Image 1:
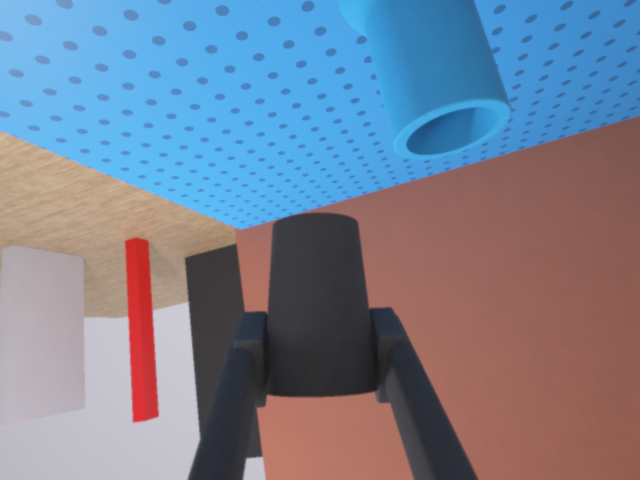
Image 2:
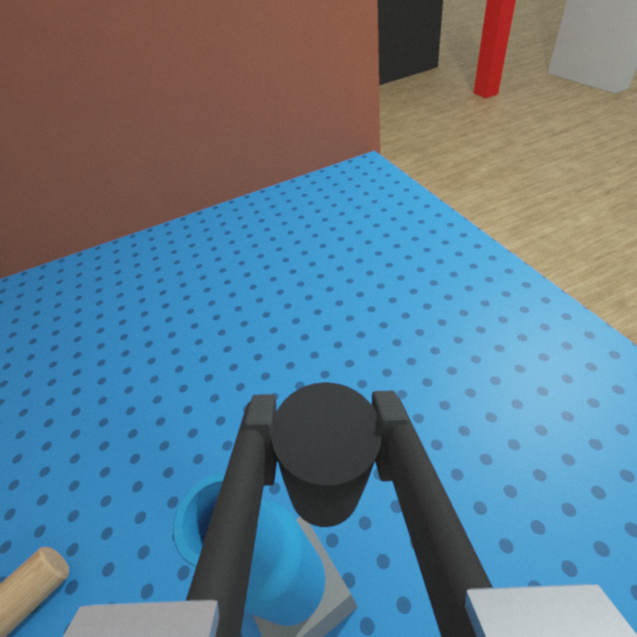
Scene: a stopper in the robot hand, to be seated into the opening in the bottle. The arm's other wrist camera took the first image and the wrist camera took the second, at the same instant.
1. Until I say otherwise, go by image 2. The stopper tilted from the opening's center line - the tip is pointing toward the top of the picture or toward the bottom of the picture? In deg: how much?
Down, 1 degree
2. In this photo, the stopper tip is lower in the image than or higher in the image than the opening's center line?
Higher
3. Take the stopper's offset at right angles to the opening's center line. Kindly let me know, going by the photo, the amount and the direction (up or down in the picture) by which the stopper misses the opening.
Up, 1.1 mm
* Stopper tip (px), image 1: x=315, y=226
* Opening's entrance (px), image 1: x=451, y=133
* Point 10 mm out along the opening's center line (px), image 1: x=460, y=166
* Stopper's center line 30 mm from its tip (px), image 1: x=319, y=349
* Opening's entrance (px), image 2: x=216, y=516
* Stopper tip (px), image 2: x=324, y=488
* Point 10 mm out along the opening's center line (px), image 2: x=206, y=508
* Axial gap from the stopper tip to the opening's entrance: 20.2 mm
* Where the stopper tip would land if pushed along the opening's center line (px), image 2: x=332, y=508
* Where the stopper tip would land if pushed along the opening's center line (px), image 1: x=302, y=154
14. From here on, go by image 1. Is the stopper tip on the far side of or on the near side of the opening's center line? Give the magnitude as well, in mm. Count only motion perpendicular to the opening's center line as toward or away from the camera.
Near side, 11.4 mm
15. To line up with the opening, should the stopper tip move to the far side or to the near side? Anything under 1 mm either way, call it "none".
Far side
